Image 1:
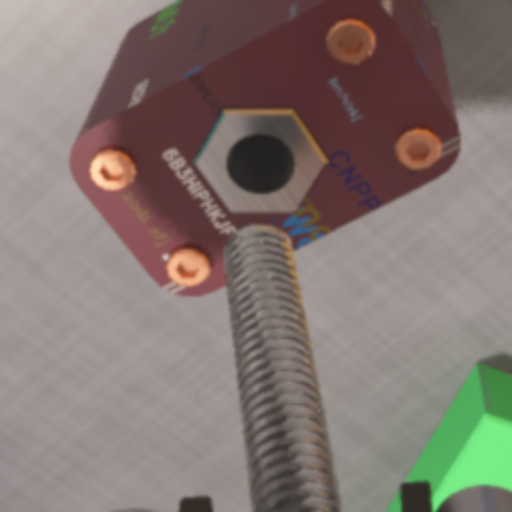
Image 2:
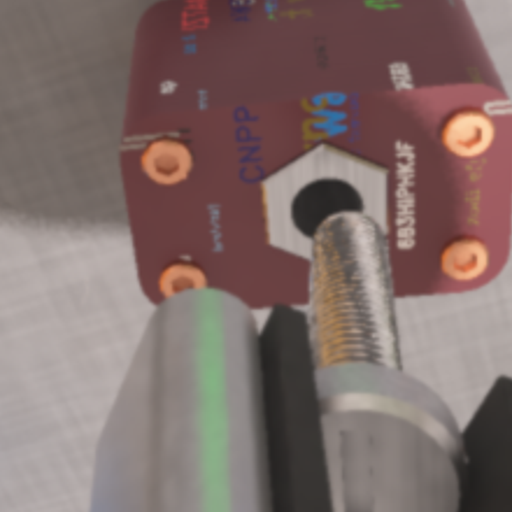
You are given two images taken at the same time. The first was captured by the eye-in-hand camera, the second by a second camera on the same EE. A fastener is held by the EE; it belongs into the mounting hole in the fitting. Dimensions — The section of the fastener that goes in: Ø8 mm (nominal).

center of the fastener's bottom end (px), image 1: [257, 249]
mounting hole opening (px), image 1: [260, 164]
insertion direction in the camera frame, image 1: [-0.05, -0.43, 0.90]
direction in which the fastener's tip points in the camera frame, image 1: [-0.21, -0.54, 0.81]
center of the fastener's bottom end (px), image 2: [349, 245]
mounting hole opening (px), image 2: [327, 210]
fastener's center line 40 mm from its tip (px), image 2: [355, 433]
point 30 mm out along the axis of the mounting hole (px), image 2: [351, 367]
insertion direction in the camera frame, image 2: [0.03, -0.59, 0.80]
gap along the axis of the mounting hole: 1.3 cm
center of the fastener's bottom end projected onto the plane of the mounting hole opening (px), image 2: [338, 183]
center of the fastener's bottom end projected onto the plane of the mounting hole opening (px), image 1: [265, 190]
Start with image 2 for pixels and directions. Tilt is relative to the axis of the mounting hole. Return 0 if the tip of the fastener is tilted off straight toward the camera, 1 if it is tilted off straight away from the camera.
1
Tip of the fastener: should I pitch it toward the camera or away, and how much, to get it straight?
Toward, 12°
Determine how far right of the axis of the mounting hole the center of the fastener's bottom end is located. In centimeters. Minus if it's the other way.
0.2
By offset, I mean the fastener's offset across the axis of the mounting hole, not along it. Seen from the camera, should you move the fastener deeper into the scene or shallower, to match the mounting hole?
Deeper
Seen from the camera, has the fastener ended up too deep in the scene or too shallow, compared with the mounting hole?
Too shallow
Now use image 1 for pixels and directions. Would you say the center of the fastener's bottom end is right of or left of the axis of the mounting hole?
right
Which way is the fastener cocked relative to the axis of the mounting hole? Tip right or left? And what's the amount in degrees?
left, 10 deg
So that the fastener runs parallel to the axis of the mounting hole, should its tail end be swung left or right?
left
